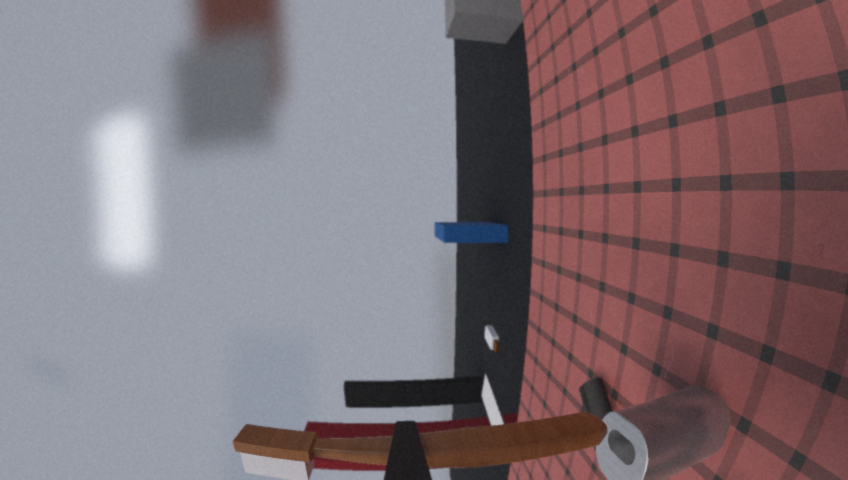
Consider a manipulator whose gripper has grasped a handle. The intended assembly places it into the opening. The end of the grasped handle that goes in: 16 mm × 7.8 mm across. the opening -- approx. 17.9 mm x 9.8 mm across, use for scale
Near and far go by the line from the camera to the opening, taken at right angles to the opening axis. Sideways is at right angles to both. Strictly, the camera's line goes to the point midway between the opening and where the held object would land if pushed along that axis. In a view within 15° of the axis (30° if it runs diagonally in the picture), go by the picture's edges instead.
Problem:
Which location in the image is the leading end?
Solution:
(600,425)

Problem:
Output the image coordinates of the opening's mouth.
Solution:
(621,446)

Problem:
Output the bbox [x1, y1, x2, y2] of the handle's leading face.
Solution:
[593, 416, 607, 435]

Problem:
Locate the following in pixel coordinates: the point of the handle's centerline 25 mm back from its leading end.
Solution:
(531,439)

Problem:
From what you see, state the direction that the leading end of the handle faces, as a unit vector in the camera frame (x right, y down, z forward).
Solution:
[1.00, 0.00, 0.06]

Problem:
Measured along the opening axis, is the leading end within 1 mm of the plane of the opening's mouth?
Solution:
no

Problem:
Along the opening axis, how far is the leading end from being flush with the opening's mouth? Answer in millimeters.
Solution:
12 mm

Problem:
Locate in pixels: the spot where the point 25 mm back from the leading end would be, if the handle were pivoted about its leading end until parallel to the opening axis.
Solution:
(532,441)

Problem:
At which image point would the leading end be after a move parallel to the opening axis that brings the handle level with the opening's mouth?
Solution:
(627,418)

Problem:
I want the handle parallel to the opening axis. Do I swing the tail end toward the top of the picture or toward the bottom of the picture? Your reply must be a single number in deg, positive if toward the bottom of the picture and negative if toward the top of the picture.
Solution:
1

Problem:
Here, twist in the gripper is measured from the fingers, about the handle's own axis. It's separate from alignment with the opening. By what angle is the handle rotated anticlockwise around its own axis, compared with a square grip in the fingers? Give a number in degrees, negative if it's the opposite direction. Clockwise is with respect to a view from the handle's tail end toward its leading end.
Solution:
0

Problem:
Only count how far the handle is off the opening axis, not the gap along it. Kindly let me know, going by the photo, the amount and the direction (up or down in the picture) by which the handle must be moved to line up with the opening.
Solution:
Down, 10 mm

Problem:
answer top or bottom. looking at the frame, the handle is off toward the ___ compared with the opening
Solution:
top

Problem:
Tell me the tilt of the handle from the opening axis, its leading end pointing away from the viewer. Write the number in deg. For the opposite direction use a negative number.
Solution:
-1

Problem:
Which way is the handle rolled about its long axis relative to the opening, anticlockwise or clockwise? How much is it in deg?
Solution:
0 degrees
